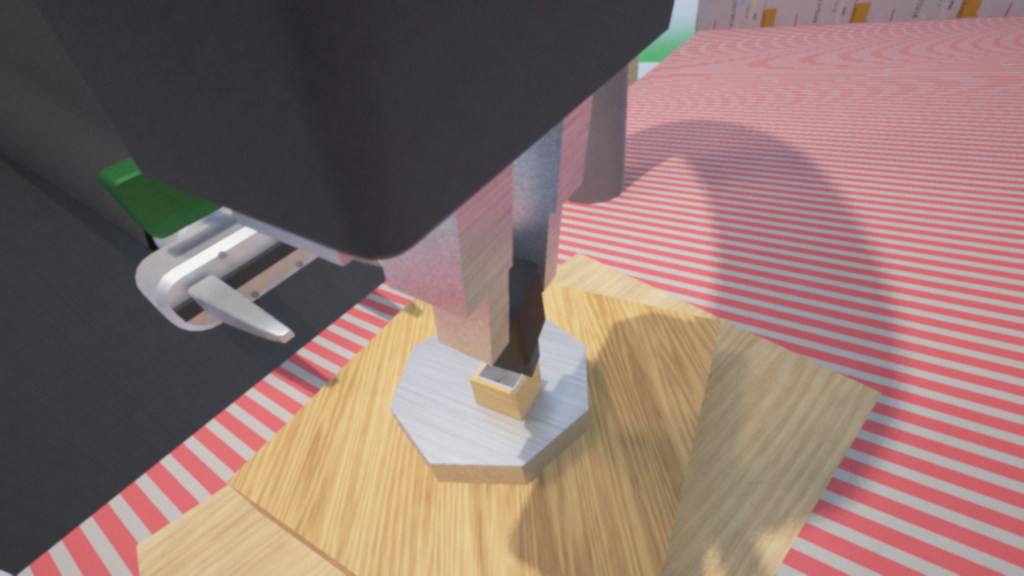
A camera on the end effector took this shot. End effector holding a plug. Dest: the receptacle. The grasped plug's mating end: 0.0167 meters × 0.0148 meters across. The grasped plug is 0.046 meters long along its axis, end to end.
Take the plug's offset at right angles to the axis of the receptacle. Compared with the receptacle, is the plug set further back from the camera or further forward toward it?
Further forward

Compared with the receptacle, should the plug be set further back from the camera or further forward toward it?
Further back

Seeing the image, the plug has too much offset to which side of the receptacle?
The right

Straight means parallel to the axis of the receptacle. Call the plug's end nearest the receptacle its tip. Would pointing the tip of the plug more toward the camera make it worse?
No

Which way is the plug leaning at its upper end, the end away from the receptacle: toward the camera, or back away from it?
Toward the camera

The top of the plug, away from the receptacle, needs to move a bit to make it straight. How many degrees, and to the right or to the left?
3° to the right

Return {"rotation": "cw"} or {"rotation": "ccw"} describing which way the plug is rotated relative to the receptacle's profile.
{"rotation": "ccw"}

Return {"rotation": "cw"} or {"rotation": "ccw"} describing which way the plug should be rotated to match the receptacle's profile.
{"rotation": "cw"}
